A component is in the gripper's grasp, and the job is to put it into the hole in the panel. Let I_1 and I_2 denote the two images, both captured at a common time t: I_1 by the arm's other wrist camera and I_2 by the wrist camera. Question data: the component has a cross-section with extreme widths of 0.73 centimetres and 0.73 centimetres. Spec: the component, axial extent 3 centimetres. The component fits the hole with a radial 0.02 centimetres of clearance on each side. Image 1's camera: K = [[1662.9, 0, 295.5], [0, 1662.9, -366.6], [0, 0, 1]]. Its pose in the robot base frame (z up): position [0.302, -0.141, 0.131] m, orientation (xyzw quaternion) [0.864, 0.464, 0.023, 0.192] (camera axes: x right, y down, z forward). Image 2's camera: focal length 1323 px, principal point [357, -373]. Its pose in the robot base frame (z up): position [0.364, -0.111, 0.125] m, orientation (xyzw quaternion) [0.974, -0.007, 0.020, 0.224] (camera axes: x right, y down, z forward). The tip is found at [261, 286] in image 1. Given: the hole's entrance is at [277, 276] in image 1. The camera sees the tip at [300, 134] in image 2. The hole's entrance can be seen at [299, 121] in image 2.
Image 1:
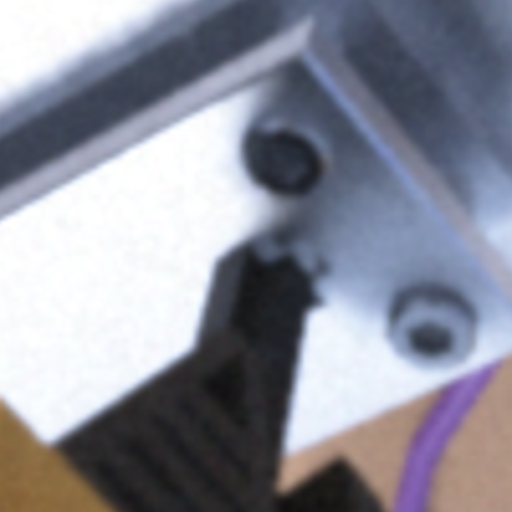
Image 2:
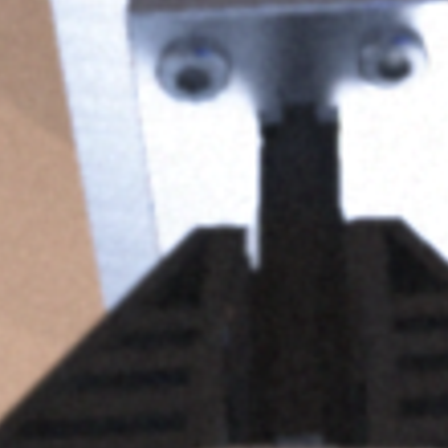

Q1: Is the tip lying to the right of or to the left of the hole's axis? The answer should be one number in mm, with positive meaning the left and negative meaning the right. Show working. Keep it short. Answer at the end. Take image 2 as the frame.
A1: Tip at [300, 134], hole at [299, 121]
Gap along the axis ≈ 0.2 mm
Pushed straight in, it lands at [300, 132]
Its miss has a component of 1.1 px to the right
Scale that way ≈ 11.3 px/mm
Offset = 1.1 / 11.3 = 0.1 mm
=> -0.1
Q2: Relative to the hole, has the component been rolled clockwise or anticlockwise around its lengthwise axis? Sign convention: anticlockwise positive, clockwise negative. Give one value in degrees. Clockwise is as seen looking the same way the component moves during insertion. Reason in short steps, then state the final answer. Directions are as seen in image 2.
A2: Across its tip, its midline runs from [259, 136] to [341, 131]
Matched to the hole, that would run from [259, 136] to [341, 131]
So it's rolled about 0°
=> 0
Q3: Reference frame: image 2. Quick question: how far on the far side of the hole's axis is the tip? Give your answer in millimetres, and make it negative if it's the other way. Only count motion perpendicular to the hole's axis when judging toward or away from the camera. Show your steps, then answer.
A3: Image 2: tip at [300, 134], hole at [299, 121]
Image 1: tip at [261, 286], hole at [277, 276]
Let g be the gap along the axis, d the offset away from image 2's camera, and s the offset to the right in image 2
s ≈ 0.1 mm
In image 2 it looks 1.0 mm out along the axis: 0.72 g + 0.69 d = 1.0
In image 1 it looks -0.9 mm across the axis (right is positive): -0.73 d + 0.69 s = -0.9
Solving: g = 0.1 mm, d = 1.3 mm
=> +1.3
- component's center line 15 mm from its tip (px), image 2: [301, 283]
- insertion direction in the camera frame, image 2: [-0.04, -0.44, 0.90]
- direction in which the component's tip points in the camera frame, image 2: [-0.04, -0.44, 0.90]
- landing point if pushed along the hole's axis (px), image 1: [262, 284]
